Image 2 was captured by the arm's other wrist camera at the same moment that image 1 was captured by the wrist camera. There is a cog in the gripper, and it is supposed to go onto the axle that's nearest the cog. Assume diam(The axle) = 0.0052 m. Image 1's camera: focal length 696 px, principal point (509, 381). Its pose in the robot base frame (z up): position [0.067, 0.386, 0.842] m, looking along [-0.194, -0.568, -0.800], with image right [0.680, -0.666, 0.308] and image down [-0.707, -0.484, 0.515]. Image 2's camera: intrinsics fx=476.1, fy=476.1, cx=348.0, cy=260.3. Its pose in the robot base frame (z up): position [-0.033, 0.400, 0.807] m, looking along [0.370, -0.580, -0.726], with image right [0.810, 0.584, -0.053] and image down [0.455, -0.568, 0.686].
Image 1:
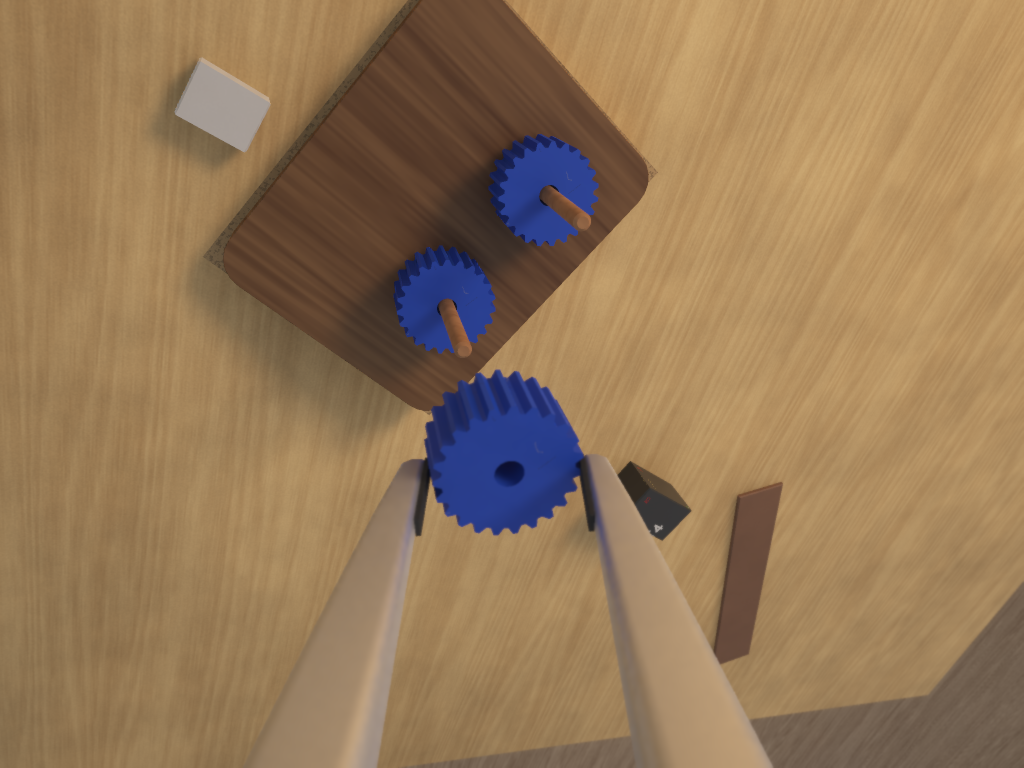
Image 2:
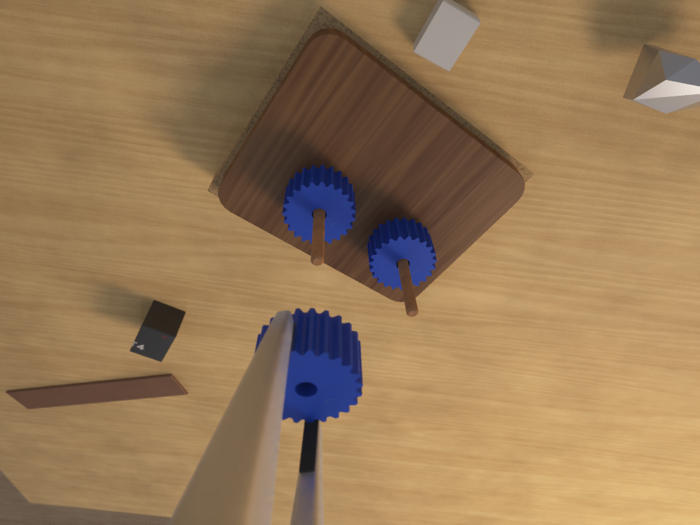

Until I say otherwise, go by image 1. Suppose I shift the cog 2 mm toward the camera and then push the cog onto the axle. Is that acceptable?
Yes. It's already straight, so go ahead.
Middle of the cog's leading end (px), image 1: (494, 432)
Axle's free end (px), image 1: (463, 351)
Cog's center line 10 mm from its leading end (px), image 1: (503, 456)
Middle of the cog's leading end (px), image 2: (308, 346)
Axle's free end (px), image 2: (317, 261)
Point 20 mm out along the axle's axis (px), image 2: (315, 296)
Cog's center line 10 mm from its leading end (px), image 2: (307, 370)
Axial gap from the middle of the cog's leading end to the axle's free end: 43 mm
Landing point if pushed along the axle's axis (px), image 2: (313, 263)
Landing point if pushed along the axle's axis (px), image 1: (465, 356)
